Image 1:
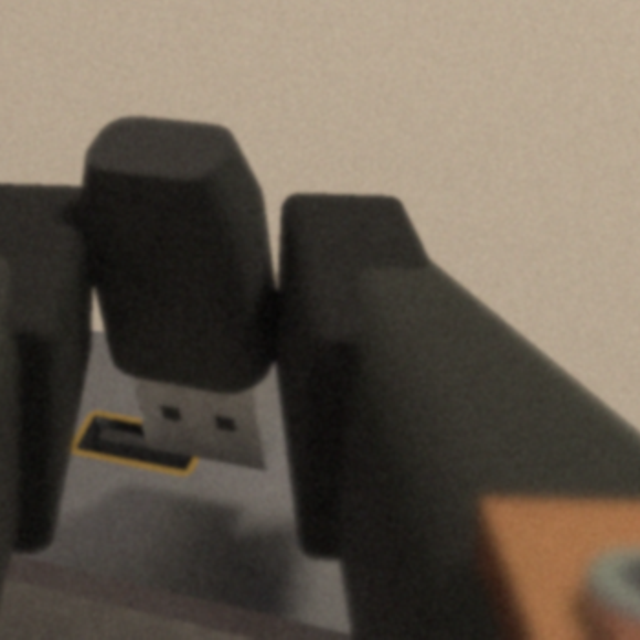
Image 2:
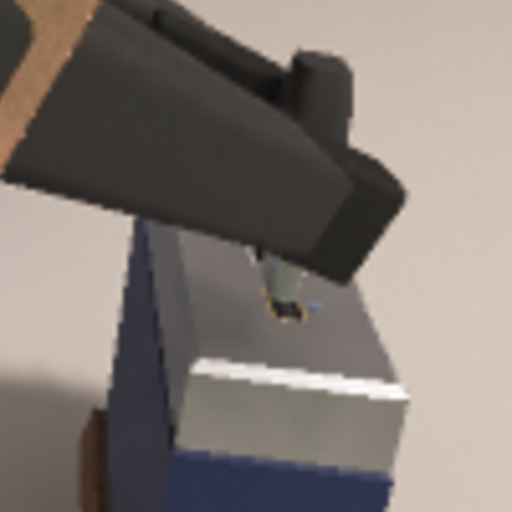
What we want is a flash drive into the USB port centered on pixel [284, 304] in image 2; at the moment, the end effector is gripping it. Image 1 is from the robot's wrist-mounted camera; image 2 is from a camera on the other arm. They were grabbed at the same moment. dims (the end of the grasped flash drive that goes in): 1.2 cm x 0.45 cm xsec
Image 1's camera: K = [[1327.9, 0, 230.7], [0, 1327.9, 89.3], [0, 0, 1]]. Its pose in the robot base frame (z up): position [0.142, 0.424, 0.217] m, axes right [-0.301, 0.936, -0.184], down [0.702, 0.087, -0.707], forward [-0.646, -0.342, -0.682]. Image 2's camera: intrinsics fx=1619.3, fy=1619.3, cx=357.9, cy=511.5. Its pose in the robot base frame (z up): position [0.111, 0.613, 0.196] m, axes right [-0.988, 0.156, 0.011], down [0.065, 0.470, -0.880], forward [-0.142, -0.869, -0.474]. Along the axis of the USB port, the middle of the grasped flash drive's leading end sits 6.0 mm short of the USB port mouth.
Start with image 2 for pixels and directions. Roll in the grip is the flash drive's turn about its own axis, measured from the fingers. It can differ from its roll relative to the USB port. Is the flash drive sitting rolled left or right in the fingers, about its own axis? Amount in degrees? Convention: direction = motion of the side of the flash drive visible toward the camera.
left, 20.2°

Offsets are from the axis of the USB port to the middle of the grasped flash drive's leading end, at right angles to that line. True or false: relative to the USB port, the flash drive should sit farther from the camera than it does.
True

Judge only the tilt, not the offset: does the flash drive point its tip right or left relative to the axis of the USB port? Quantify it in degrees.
0.0°
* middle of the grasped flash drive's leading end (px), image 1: [214, 442]
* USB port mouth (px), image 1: [139, 442]
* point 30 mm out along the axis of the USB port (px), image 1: [84, 209]
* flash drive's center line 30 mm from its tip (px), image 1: [167, 189]
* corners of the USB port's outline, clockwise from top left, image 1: [93, 414], [203, 435], [186, 471], [74, 449]
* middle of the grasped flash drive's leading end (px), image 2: [279, 287]
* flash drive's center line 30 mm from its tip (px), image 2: [317, 91]
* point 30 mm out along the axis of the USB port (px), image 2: [321, 118]
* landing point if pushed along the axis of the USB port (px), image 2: [272, 324]
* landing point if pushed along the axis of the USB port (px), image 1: [222, 486]
